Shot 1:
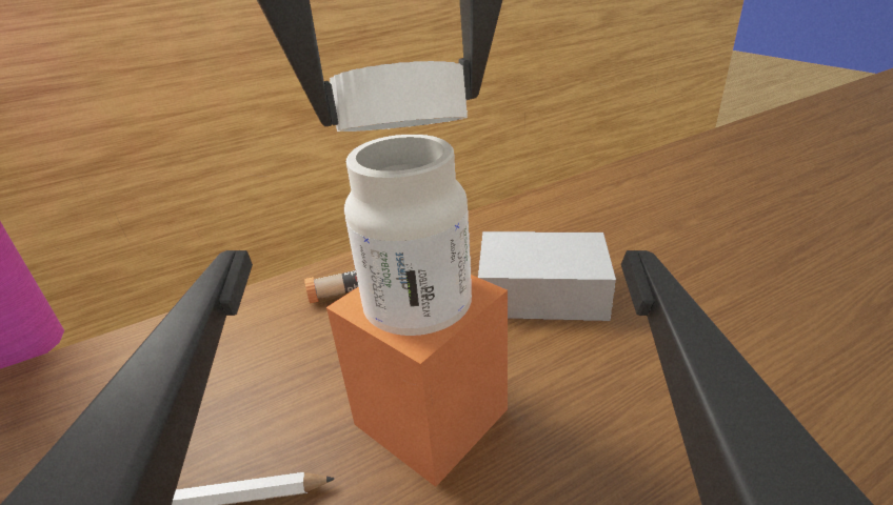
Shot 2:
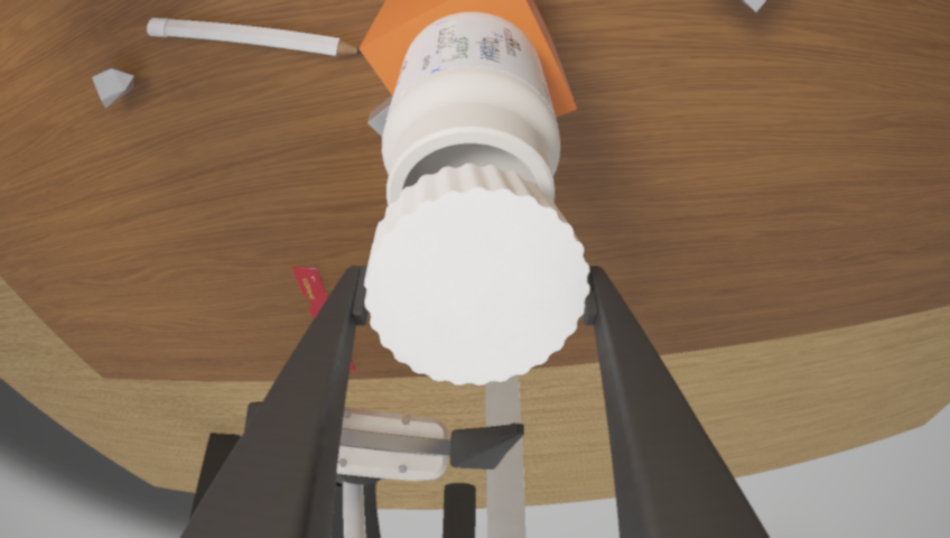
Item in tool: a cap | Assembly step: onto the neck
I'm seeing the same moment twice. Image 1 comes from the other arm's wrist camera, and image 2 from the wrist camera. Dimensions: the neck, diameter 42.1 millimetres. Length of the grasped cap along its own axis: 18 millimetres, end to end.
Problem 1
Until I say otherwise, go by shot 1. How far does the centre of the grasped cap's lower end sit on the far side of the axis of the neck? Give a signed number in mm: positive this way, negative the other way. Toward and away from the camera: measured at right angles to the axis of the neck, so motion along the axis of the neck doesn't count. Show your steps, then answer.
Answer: Shot 1: leading end at (402, 124), neck at (399, 152)
Shot 2: leading end at (471, 260), neck at (470, 201)
Let g be the gap along the axis, d the offset away from shot 1's camera, and s the offset to the right in shot 1
s ≈ 2.2 mm
In shot 1 it looks 10.0 mm out along the axis: 0.93 g + 0.36 d = 10.0
In shot 2 it looks 14.0 mm out along the axis: 0.64 g - 0.74 d + 0.2 s = 14.0
Solving: g = 13.4 mm, d = -6.8 mm
Final answer: -6.8
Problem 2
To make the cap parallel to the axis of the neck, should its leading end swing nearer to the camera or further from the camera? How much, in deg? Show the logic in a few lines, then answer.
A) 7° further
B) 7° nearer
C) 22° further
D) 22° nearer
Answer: Leading end at (402, 124)
10 mm back along its center line: (399, 96)
If it were straight, that would be at (399, 97)
The difference has a component of 2.9 px further from the camera
At about 0.79 px/mm, that's 2.9 / 0.79 = 3.7 mm
Its rear end leans asin(3.7 / 10) = 22° that way, so its leading end points nearer to the camera
Final answer: C
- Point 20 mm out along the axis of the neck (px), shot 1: (393, 101)
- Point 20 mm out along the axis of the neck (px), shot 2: (470, 259)
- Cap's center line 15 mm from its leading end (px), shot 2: (478, 291)
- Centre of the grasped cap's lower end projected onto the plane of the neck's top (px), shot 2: (471, 222)
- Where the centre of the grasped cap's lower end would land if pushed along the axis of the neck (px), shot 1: (406, 158)
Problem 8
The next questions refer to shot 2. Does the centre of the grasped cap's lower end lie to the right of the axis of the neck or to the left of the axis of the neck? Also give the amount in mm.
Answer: Right, 0.4 mm
